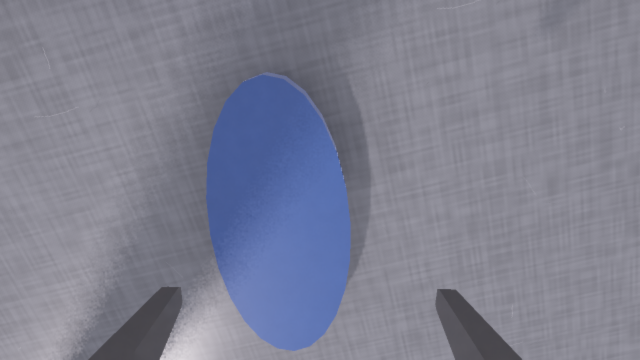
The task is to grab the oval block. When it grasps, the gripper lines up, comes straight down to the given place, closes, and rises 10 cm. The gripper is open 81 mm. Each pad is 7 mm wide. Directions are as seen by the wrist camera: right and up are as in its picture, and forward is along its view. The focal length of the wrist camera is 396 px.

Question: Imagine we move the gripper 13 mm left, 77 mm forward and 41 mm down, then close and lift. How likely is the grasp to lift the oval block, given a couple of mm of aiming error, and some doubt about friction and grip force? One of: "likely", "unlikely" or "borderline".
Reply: borderline

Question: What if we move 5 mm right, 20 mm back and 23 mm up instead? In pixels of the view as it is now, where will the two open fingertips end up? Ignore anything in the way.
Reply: (175, 230) and (476, 234)

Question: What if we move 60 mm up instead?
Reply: (181, 105) and (436, 110)

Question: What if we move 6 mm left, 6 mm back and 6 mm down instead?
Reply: (156, 320) and (423, 322)

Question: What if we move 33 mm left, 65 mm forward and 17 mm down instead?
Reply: (159, 291) and (328, 293)

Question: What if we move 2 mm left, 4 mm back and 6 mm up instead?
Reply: (169, 278) and (432, 281)

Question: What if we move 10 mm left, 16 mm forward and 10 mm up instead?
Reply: (168, 254) and (394, 256)

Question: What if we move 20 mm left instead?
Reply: (119, 294) and (374, 296)
